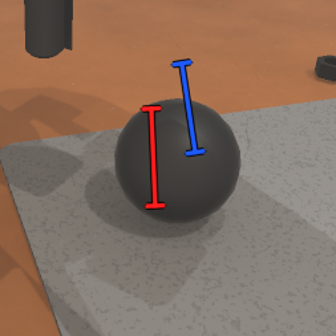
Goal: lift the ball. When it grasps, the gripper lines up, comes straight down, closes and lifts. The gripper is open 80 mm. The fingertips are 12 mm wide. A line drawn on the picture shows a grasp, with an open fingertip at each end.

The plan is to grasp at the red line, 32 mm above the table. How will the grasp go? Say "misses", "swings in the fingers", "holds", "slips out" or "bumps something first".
holds
